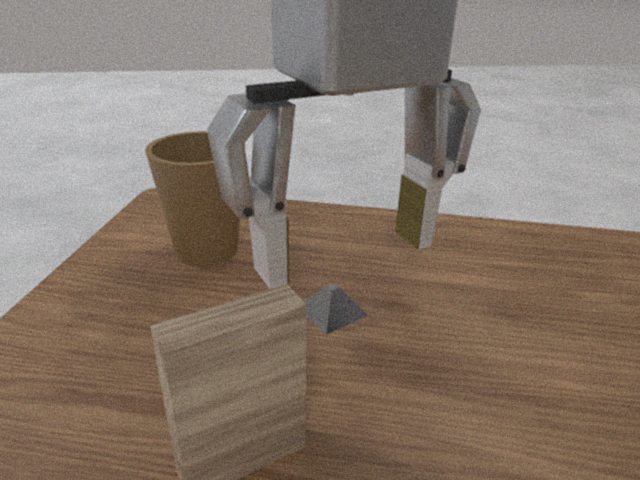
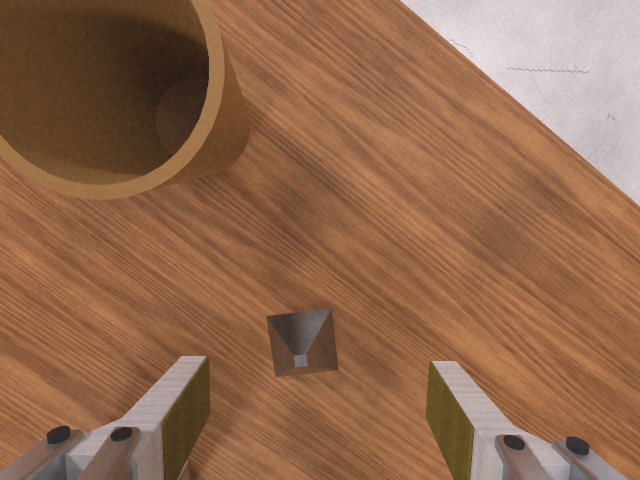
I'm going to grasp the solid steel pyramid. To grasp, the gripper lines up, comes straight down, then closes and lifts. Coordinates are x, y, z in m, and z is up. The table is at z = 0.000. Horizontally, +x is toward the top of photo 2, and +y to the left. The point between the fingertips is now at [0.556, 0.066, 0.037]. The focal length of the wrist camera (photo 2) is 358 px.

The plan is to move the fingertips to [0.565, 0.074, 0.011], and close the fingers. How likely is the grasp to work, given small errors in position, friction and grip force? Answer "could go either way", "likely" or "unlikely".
could go either way

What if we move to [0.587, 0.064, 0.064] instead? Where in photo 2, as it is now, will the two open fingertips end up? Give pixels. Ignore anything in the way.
[184, 334] and [466, 340]

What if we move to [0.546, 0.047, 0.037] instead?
[261, 411] and [476, 416]

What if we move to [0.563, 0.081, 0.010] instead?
[195, 337] and [377, 341]

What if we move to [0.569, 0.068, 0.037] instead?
[203, 354] and [423, 358]

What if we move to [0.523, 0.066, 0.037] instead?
[213, 464] and [423, 469]

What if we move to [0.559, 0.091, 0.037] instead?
[143, 377] and [360, 381]
